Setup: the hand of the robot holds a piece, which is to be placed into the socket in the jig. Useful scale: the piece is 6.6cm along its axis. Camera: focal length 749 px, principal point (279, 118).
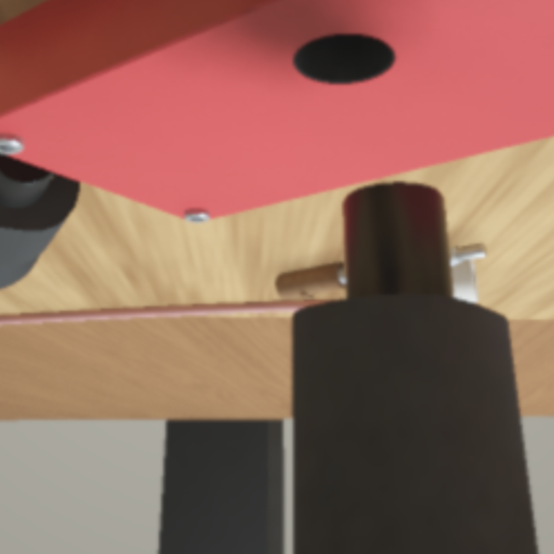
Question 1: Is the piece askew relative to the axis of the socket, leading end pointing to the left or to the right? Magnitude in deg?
0°

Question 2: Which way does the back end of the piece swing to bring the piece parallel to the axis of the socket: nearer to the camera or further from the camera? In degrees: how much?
0°

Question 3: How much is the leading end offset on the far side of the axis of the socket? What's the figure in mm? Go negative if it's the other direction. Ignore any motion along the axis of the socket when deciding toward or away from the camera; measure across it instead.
+2

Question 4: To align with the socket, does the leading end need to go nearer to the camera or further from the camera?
Nearer
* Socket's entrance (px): (344, 60)
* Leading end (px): (392, 198)
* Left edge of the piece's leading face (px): (344, 200)
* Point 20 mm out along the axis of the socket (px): (350, 217)
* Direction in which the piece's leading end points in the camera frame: [0.00, -0.90, 0.43]
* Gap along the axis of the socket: 17 mm
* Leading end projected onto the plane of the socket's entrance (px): (383, 66)
